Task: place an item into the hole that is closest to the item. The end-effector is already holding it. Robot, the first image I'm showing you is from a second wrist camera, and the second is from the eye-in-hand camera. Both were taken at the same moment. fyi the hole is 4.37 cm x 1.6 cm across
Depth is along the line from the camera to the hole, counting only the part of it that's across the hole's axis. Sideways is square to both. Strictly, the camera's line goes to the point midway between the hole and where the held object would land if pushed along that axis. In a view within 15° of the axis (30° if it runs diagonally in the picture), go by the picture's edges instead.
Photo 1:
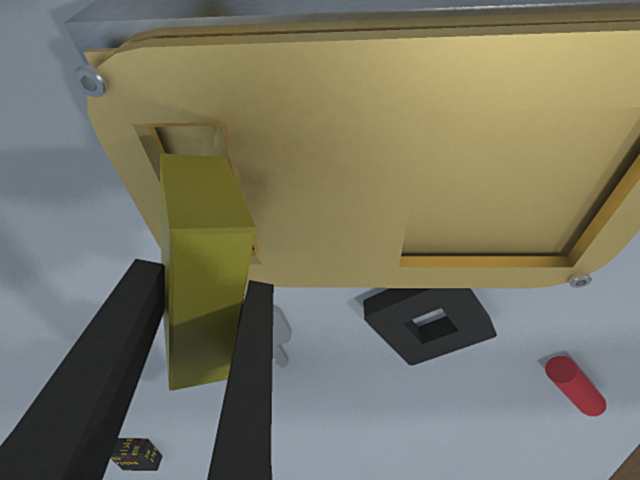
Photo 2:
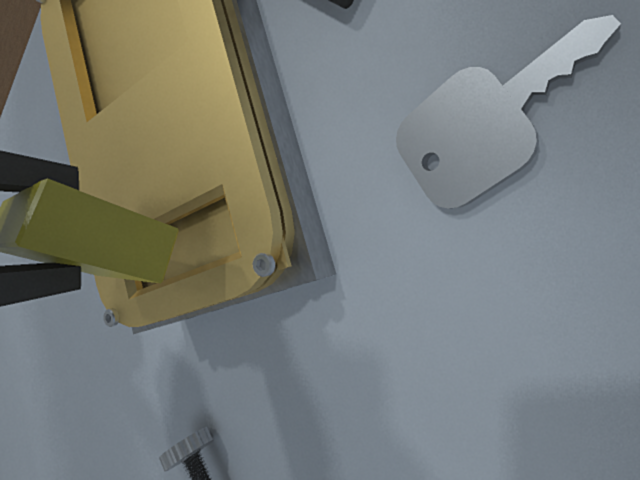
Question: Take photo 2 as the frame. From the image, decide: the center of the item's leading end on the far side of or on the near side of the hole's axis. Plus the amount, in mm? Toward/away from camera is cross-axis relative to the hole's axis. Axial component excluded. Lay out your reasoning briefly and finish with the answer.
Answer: Photo 2: leading end at (135, 255), hole at (171, 247)
Photo 1: leading end at (190, 234), hole at (209, 206)
Let g be the gap along the axis, d the offset away from photo 2's camera, and s the offset downward in photo 2
s ≈ 1.8 mm
In photo 2 it looks 8.9 mm out along the axis: 0.76 g + 0.64 d - 0.01 s = 8.9
In photo 1 it looks 7.5 mm out along the axis: 0.72 g - 0.67 d + 0.17 s = 7.5
Solving: g = 10.9 mm, d = 1.0 mm
So: Far side, 1.0 mm

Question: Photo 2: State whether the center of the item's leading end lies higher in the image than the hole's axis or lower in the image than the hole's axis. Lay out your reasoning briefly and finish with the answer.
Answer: Leading end at (135, 255), hole at (171, 247)
Gap along the axis ≈ 10.9 mm
Pushed straight in, it lands at (169, 253)
Its miss has a component of 6.1 px toward the bottom of the picture
Scale that way ≈ 3.48 px/mm
Offset = 6.1 / 3.48 = 1.8 mm
So: Lower

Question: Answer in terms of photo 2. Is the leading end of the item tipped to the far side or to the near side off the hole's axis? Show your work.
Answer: If it were straight, the item would be seen about 55° from end-on
It's seen about 69° from end-on
Its rear end leans 69 - 55 = 14° to the far side, so its leading end points to the near side
So: Near side

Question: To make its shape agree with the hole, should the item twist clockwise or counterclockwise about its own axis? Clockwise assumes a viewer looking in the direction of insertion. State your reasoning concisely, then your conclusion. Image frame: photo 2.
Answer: Across its leading end, its midline runs from (127, 277) to (142, 235)
Matched to the hole, that would run from (130, 276) to (138, 236)
So it's rolled about 18° clockwise
So: Counterclockwise
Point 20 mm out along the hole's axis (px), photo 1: (187, 268)
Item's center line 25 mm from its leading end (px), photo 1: (205, 312)
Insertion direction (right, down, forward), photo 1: [0.04, -0.74, 0.67]
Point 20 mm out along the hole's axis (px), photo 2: (102, 250)
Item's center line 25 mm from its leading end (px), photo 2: (20, 221)
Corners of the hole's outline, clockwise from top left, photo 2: (120, 242), (218, 193), (234, 252), (131, 291)
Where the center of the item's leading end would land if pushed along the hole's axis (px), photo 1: (202, 203)

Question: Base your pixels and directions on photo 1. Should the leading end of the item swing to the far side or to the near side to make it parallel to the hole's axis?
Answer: Near side

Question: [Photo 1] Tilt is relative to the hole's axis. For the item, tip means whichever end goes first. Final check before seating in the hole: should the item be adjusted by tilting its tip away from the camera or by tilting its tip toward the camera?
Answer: It should be adjusted by tilting its tip 18° toward the camera.
